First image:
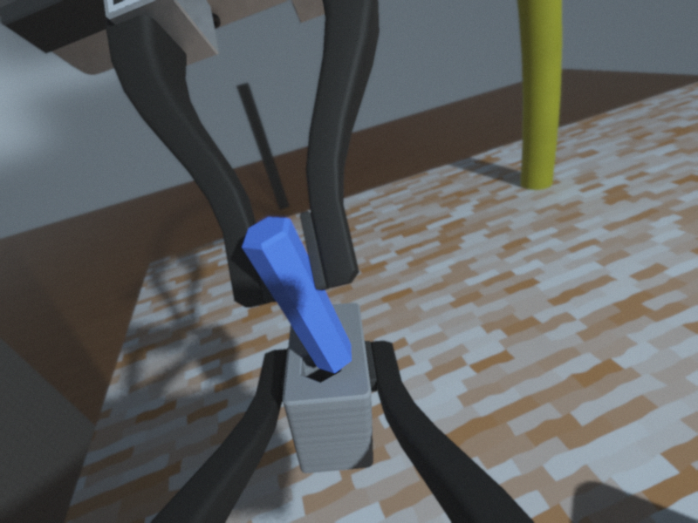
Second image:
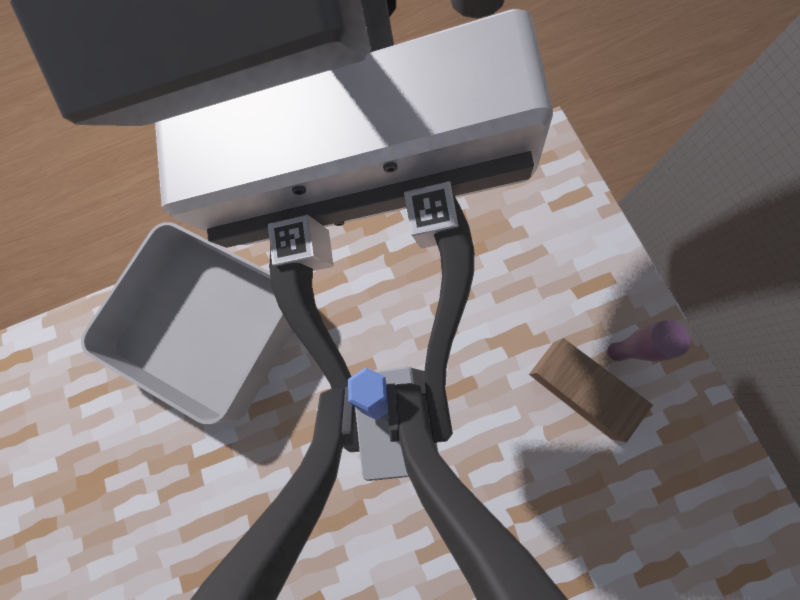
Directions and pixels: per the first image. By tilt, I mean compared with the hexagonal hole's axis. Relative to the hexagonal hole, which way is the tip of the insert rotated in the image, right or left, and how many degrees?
Right, 14 degrees
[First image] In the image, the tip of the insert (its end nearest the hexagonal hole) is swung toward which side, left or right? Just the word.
right
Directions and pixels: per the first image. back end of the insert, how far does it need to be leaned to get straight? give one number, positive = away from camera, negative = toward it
+4°
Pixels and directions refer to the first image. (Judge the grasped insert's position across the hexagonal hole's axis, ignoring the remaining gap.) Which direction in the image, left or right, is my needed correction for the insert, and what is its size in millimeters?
Left, 4.2 mm
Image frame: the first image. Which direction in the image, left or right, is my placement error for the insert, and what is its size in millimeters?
Right, 4.2 mm
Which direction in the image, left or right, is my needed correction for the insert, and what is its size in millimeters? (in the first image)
Left, 4.2 mm
